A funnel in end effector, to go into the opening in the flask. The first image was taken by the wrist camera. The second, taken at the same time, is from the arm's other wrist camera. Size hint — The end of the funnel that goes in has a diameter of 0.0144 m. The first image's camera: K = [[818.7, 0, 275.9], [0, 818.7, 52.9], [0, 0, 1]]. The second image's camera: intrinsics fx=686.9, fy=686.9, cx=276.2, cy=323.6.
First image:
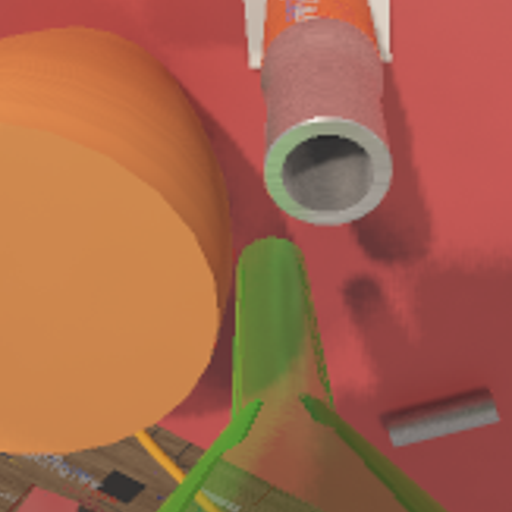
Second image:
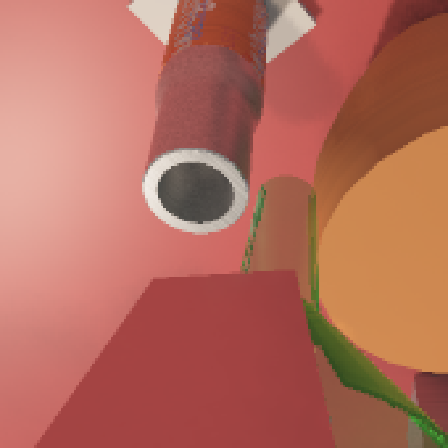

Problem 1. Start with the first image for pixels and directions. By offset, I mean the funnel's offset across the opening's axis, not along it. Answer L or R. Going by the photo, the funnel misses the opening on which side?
L
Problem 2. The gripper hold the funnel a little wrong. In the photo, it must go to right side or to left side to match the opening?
Right side
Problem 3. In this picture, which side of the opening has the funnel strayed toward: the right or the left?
It has strayed toward the left.
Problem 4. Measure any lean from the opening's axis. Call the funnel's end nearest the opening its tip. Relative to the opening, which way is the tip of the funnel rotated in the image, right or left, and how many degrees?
Left, 4 degrees
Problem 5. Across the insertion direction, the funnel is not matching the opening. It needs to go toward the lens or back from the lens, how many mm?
Toward the lens, 15.7 mm.
